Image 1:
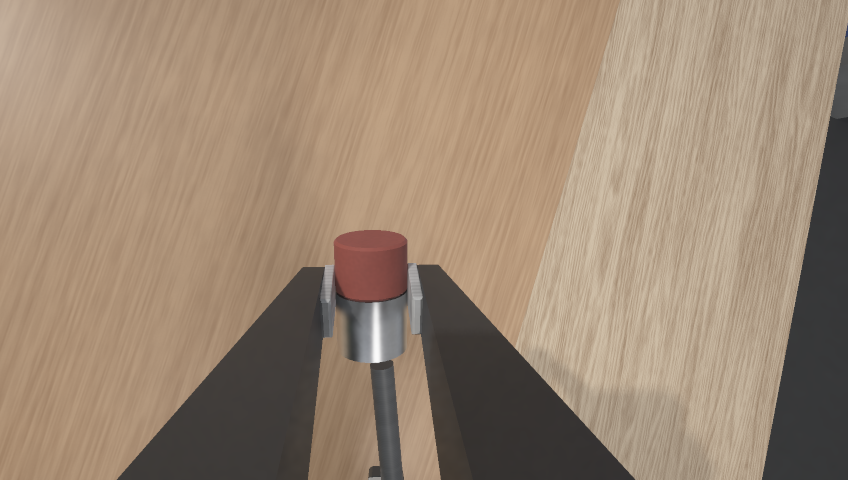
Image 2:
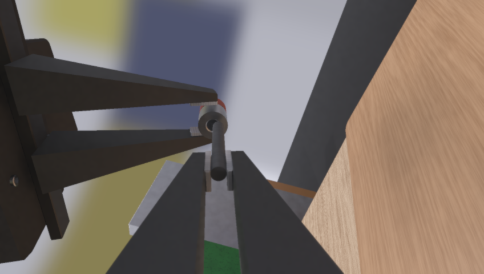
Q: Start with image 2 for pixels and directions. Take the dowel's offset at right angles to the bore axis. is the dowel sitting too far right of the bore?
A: yes
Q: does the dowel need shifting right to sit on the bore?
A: no
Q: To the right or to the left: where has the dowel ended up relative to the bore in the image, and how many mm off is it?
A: To the right, 2.6 mm
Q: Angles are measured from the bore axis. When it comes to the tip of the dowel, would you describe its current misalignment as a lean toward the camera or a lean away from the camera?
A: Away
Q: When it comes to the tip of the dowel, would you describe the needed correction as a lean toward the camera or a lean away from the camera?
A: Toward
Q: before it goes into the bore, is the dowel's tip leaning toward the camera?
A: no
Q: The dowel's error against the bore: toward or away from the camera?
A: Toward
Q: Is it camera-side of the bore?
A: Yes.
